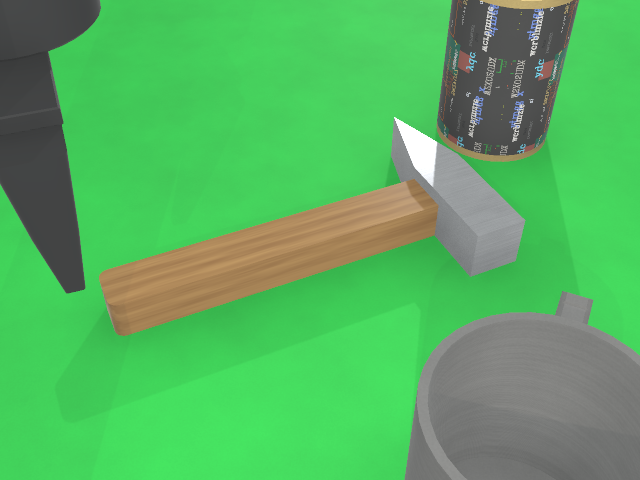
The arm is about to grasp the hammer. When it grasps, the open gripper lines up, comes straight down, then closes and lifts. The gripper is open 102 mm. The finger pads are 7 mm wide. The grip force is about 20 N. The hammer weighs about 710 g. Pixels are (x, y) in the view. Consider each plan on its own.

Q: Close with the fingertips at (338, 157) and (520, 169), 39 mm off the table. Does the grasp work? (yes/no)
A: no

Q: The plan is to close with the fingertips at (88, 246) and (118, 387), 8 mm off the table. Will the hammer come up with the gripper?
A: No.
